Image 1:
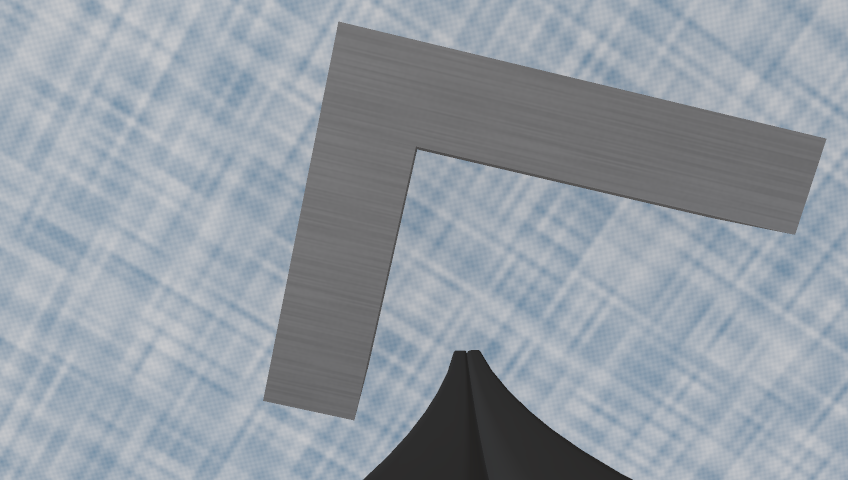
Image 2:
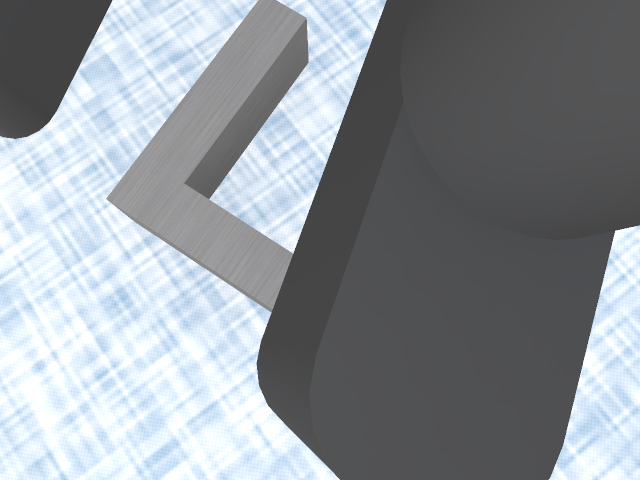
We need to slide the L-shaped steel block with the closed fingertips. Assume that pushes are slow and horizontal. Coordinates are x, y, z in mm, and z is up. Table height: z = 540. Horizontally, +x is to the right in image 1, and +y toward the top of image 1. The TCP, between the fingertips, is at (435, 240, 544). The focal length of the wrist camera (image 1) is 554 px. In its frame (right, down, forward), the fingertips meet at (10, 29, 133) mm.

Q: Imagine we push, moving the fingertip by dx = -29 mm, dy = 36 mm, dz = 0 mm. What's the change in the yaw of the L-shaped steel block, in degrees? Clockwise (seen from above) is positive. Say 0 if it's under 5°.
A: 28

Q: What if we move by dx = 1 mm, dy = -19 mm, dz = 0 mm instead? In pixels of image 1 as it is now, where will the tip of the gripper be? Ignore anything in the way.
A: (471, 436)

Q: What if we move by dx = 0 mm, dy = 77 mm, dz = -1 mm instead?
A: (470, 29)

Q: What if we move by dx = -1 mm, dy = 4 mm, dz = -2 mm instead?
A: (463, 341)
